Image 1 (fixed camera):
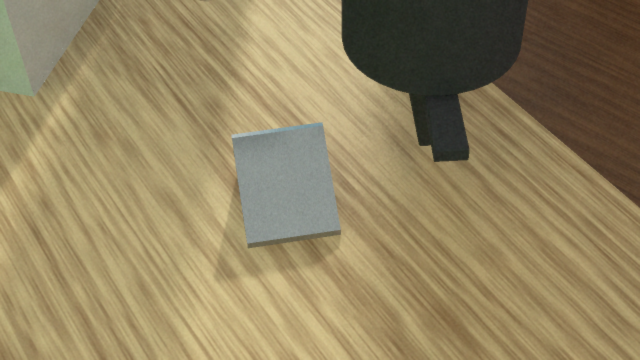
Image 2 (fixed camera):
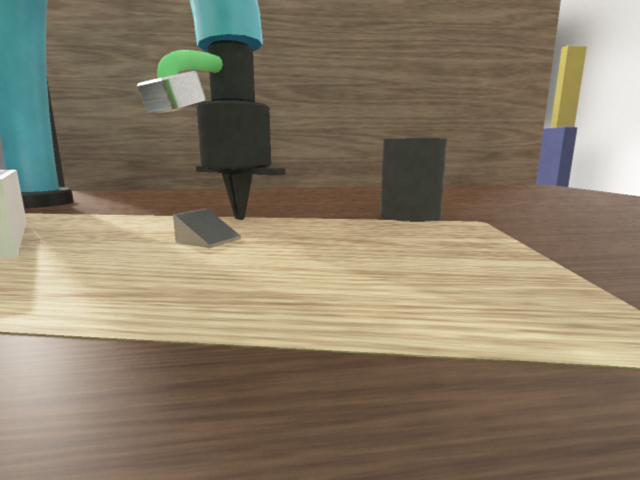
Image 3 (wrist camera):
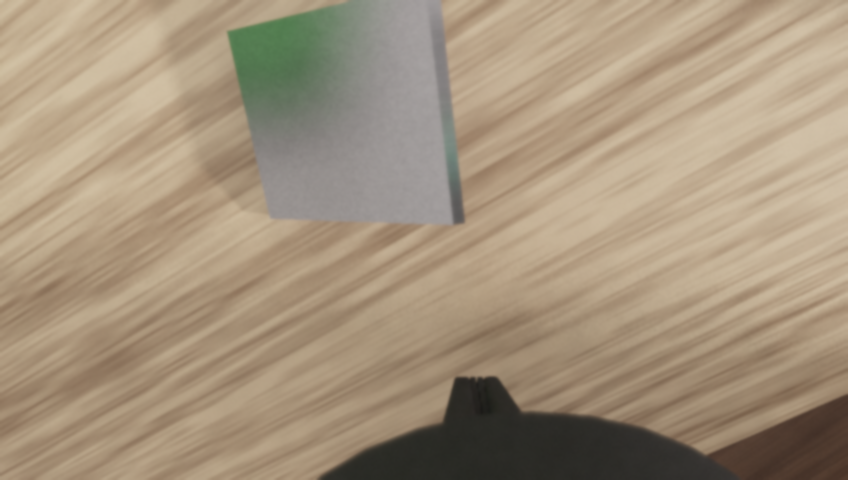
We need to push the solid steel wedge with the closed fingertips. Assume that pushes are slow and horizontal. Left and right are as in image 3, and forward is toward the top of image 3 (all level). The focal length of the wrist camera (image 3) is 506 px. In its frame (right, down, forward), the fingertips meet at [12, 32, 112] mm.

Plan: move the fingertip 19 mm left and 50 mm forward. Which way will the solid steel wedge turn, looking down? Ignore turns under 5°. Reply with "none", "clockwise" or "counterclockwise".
none

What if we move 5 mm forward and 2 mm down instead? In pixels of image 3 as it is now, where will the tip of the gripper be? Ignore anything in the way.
[475, 361]
